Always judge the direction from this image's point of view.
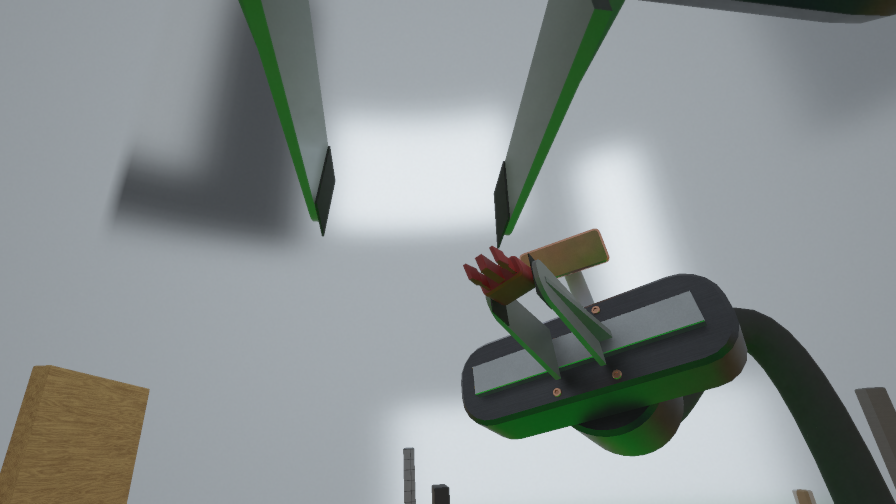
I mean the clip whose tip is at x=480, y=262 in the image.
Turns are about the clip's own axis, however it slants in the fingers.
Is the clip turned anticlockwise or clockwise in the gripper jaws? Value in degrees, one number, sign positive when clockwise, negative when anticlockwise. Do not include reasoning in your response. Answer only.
-10
